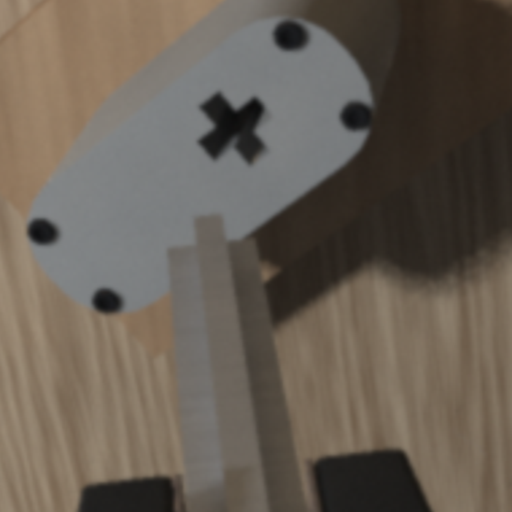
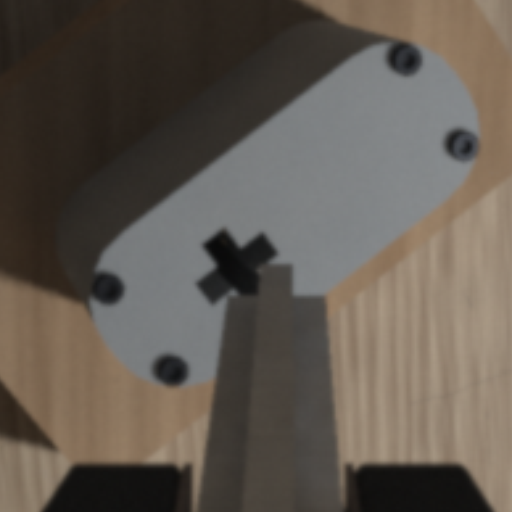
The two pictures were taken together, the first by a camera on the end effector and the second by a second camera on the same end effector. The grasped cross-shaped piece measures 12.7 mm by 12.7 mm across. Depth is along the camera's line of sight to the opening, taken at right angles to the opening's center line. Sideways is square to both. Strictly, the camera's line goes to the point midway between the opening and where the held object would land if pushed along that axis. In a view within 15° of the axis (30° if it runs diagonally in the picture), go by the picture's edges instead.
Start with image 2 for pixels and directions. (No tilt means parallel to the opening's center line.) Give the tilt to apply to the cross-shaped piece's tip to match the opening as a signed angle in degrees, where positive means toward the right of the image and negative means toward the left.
-15.0°
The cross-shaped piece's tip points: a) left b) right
b
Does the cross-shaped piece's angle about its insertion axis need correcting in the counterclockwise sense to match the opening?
Yes.
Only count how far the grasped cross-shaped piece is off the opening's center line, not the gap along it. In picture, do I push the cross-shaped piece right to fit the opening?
Yes
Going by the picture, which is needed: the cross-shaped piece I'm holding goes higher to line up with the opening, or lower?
lower
